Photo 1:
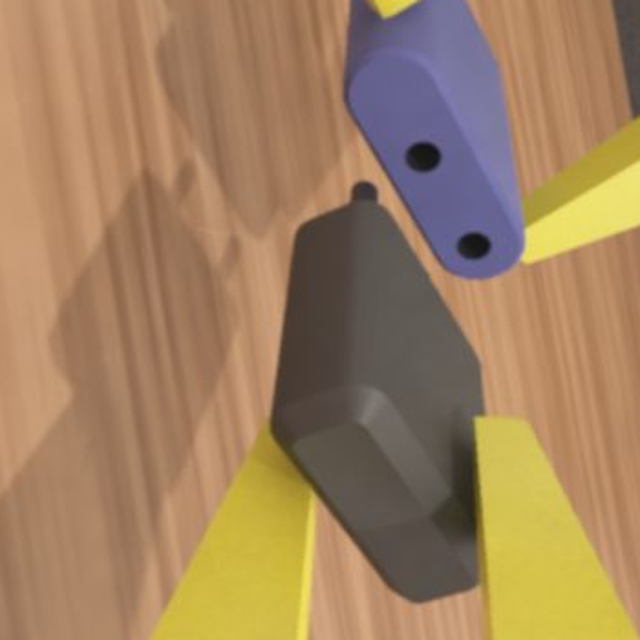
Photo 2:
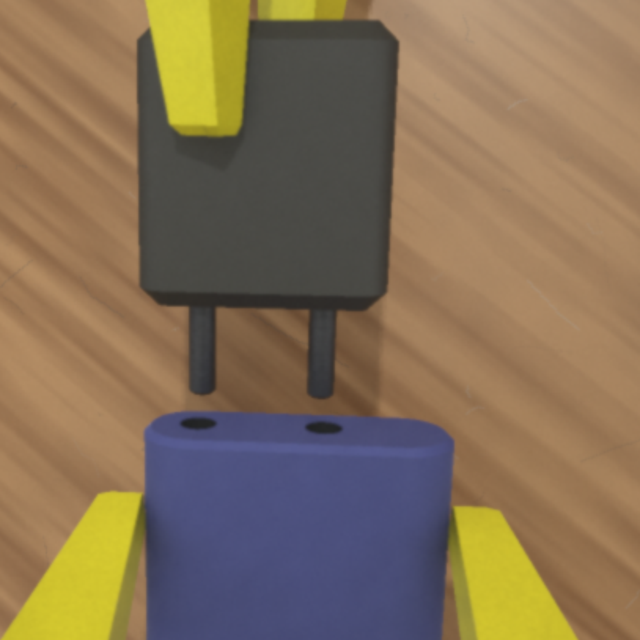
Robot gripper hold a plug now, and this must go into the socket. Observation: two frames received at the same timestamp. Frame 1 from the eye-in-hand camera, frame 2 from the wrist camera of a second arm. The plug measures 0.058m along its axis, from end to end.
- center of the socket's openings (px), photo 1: (449, 202)
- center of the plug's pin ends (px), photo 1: (391, 234)
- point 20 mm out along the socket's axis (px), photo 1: (454, 281)
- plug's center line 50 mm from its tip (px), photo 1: (388, 470)
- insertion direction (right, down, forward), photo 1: [0.07, -0.58, 0.81]
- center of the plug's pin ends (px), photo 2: (261, 394)
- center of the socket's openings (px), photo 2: (260, 425)
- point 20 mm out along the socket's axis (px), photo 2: (262, 296)
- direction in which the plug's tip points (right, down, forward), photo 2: [-0.01, 0.97, 0.23]
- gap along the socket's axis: 1.7 mm
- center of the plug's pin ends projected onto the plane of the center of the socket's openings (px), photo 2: (260, 404)
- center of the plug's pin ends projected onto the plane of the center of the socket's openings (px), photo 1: (391, 228)

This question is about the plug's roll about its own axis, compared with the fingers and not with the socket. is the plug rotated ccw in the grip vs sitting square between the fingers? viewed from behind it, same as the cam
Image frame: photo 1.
yes

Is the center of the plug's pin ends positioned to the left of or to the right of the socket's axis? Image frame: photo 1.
left

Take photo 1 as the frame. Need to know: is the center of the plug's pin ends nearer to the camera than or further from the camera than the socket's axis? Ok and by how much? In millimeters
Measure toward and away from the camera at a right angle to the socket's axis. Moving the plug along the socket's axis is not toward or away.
further, 4.7 mm

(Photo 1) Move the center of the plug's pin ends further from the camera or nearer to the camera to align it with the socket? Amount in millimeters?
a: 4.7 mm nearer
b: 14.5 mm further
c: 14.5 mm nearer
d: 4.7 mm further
a
